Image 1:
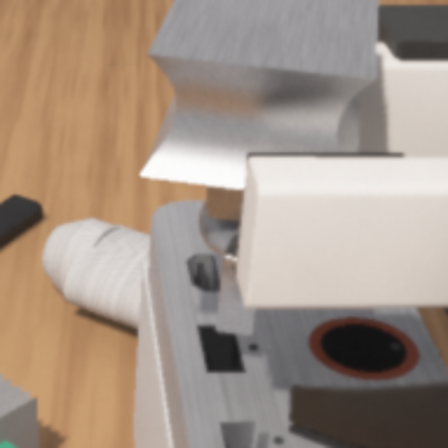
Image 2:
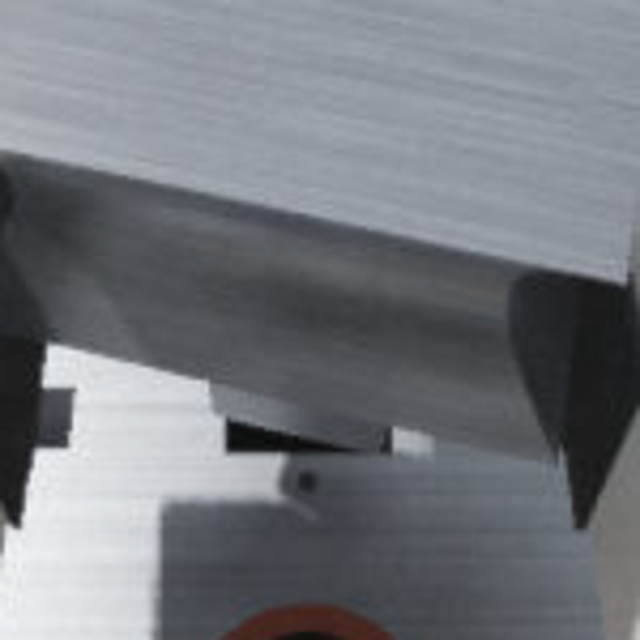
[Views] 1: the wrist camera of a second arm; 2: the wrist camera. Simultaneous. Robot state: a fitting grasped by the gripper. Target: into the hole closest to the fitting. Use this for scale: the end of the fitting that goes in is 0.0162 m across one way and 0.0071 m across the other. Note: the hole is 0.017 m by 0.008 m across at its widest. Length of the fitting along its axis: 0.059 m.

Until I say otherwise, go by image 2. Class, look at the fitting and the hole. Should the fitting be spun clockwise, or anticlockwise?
anticlockwise

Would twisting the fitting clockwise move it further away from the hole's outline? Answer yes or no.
Yes

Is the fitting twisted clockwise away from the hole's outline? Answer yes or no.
Yes

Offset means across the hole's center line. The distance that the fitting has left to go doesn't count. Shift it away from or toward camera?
Away

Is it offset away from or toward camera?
Toward

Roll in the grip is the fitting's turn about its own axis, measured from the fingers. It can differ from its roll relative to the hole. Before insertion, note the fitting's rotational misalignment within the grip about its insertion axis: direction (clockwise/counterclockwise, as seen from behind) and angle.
Clockwise, 15°

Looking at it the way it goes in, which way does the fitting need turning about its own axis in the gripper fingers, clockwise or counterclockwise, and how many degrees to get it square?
15° counterclockwise
